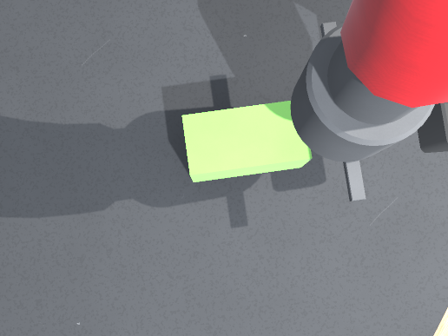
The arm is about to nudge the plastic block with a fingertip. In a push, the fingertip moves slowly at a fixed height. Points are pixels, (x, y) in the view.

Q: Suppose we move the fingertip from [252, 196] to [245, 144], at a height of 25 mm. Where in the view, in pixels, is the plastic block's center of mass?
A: [244, 143]

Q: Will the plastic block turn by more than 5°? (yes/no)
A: no
